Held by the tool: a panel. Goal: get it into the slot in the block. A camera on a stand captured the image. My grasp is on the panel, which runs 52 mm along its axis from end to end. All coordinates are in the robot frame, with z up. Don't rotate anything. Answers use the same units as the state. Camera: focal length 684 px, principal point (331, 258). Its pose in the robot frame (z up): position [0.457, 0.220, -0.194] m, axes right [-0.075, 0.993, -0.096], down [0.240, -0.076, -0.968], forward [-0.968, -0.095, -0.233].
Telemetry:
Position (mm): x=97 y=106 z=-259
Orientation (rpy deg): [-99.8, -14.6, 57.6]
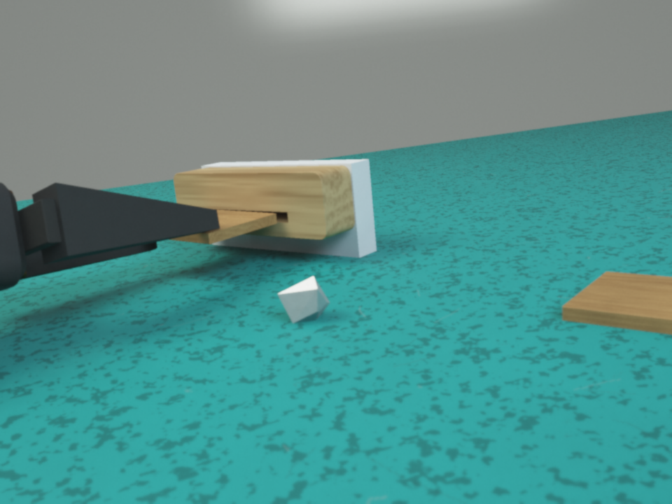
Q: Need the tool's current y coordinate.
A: 106

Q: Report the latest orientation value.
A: [-99.8, -14.6, 57.6]

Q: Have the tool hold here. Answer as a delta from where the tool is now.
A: x=0 y=0 z=0
